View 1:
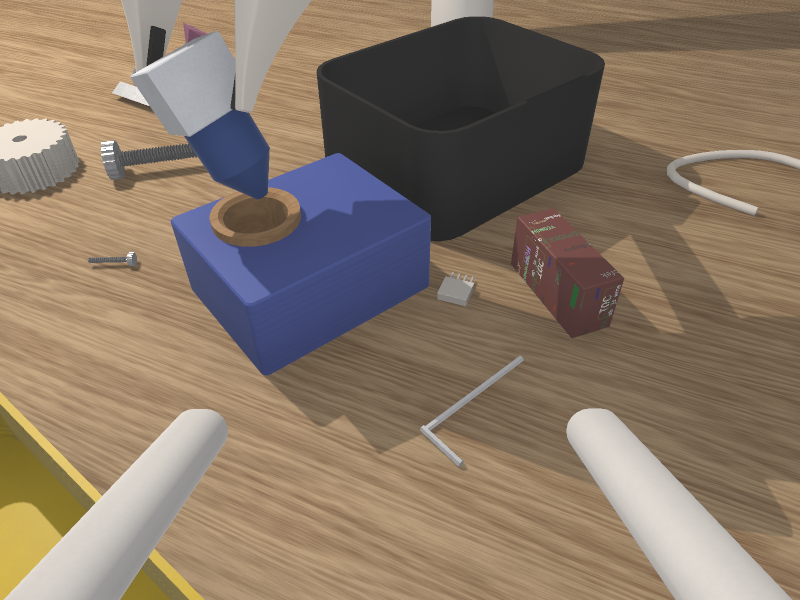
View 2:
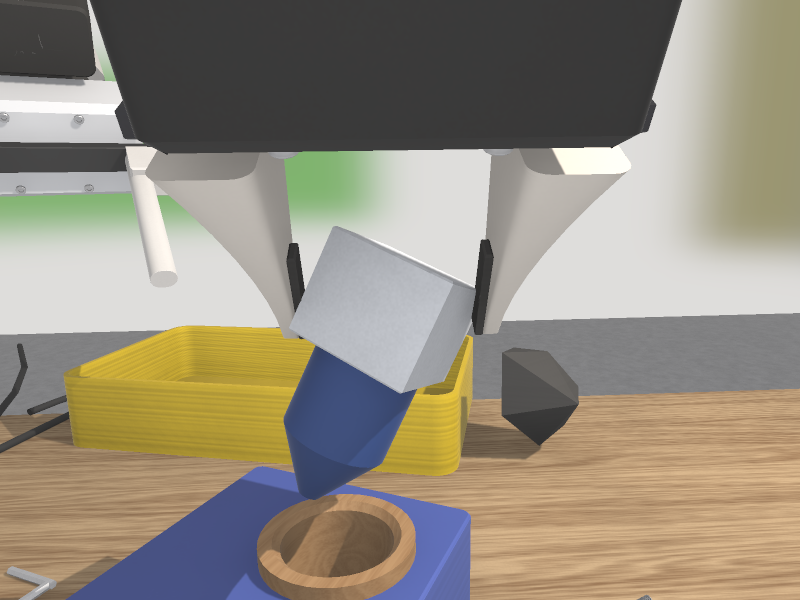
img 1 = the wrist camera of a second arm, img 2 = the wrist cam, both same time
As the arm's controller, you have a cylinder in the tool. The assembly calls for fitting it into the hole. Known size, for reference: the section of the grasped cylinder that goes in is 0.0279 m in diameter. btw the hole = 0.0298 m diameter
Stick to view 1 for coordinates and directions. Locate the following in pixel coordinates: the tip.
(262, 195)
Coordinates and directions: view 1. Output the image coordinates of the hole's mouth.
(255, 211)
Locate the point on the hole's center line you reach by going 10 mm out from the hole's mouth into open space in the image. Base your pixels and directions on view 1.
(251, 193)
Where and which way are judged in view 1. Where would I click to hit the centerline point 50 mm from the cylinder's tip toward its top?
(196, 92)
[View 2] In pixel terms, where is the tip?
(308, 492)
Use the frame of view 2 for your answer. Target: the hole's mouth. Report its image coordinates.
(337, 534)
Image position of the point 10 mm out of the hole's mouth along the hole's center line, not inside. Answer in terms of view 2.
(335, 500)
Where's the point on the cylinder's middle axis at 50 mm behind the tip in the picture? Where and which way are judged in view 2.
(388, 320)
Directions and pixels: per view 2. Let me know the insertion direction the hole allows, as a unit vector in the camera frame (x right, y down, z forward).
[0.02, 0.98, 0.21]
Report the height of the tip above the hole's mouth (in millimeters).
11.4 mm
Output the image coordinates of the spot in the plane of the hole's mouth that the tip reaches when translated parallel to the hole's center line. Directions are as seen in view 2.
(310, 532)
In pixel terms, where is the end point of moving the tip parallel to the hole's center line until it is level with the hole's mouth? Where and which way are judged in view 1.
(266, 216)
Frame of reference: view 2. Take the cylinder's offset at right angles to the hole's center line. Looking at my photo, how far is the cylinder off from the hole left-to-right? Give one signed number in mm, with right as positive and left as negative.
-6.8 mm
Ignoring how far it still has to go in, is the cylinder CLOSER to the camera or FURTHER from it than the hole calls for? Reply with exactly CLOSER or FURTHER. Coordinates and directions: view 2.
FURTHER
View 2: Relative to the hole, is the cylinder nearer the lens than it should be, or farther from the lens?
Farther
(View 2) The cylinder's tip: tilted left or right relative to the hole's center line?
left
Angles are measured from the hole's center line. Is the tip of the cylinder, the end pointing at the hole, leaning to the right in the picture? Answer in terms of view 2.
No
